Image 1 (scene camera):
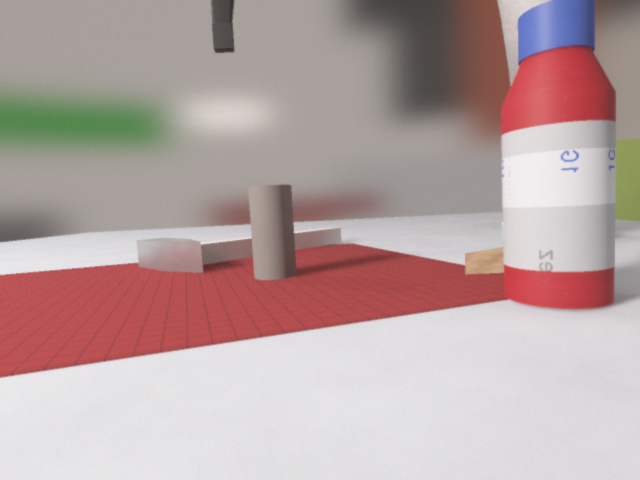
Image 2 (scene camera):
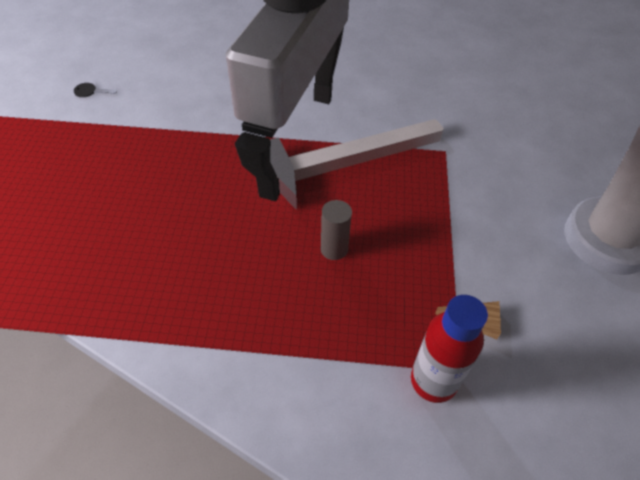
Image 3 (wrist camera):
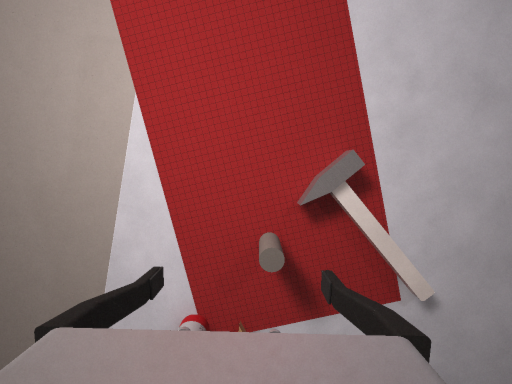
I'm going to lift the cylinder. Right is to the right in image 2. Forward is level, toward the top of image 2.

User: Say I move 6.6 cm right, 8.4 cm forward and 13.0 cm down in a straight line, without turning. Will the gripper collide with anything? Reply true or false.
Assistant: true
